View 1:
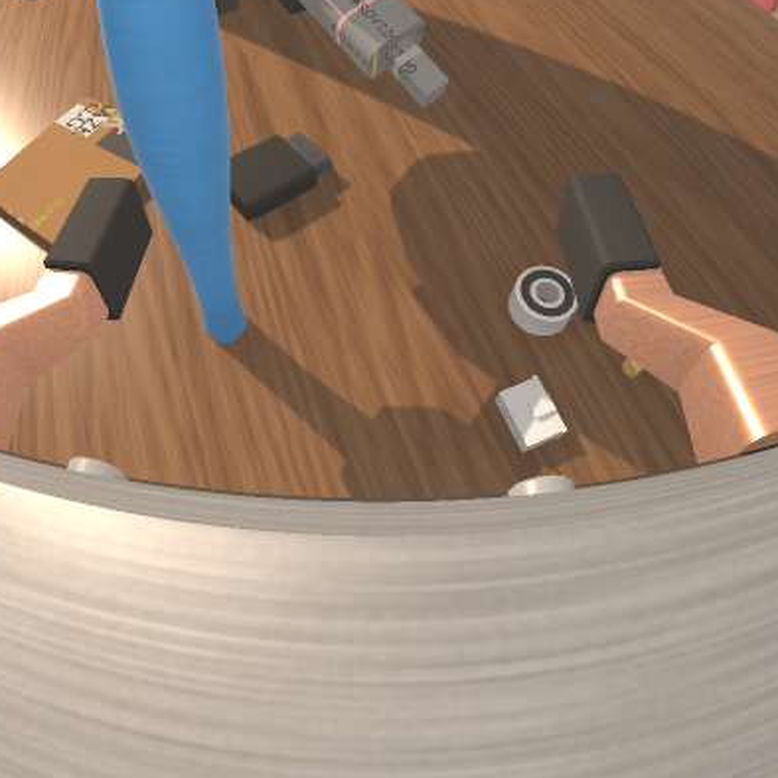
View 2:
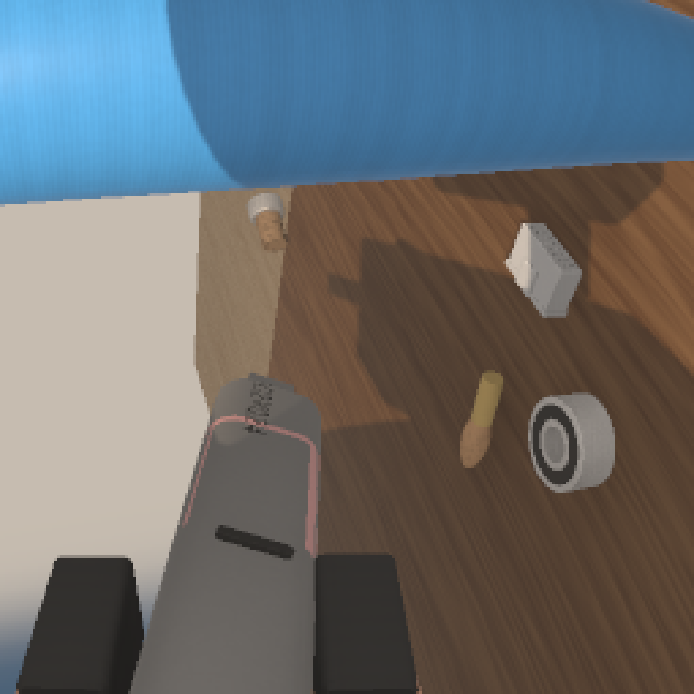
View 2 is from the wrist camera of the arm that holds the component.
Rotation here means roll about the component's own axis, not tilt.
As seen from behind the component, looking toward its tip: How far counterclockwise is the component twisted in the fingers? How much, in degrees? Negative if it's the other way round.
-18.1
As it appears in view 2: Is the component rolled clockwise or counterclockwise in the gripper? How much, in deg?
Clockwise, 18.1 deg
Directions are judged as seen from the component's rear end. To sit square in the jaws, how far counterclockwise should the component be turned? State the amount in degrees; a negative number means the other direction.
+18.1
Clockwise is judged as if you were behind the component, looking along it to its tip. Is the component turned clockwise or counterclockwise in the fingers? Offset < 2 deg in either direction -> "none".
Clockwise
